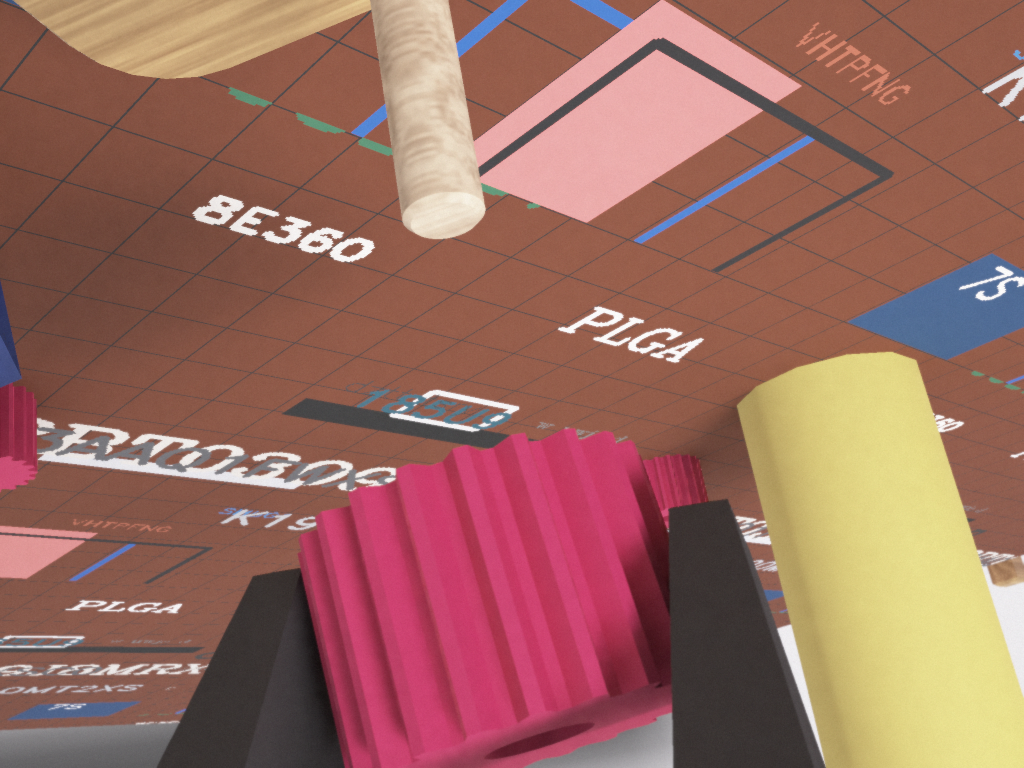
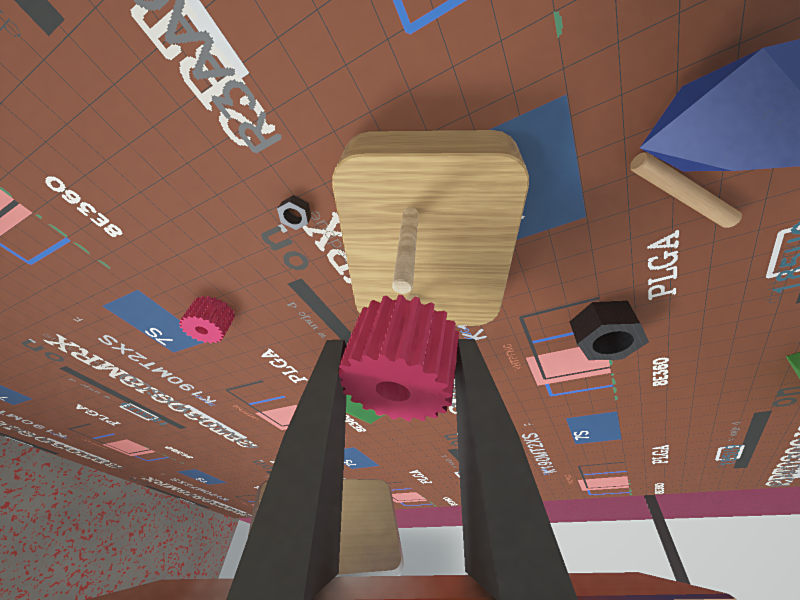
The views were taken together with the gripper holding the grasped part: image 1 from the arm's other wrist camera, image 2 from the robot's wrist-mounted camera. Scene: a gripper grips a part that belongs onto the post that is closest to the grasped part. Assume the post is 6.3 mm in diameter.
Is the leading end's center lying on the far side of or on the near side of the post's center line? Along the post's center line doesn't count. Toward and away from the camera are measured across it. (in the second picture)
Near side
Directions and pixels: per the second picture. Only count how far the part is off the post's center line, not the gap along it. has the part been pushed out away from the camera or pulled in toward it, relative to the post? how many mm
pulled in toward the camera, 4.9 mm
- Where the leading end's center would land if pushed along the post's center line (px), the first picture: x=433, y=258
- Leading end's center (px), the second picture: x=407, y=332
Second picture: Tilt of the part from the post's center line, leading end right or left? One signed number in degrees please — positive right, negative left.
7
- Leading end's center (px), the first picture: x=472, y=509
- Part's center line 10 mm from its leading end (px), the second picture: x=399, y=365
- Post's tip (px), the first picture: x=445, y=221
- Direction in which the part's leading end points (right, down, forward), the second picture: [0.19, -0.68, 0.71]
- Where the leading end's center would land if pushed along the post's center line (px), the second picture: x=412, y=276
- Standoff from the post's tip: 21.0 mm
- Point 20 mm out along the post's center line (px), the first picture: x=485, y=471
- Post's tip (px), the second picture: x=402, y=287
